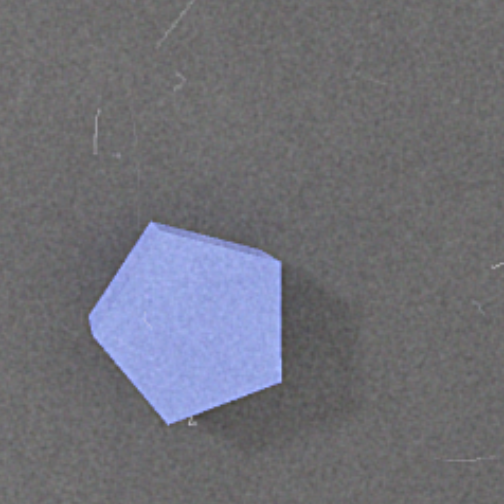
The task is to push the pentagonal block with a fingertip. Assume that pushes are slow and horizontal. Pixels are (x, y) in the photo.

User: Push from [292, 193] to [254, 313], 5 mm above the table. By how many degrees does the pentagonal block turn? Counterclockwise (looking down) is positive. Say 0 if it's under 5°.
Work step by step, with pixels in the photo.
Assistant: In the photo, it goes mostly down.
The center of mass is at [190, 319]. Projected to the push's height, it's at [186, 313].
The push's line passes right of the center of mass.
Pushing down, right of the center of mass, turns it clockwise.
Answer: -31
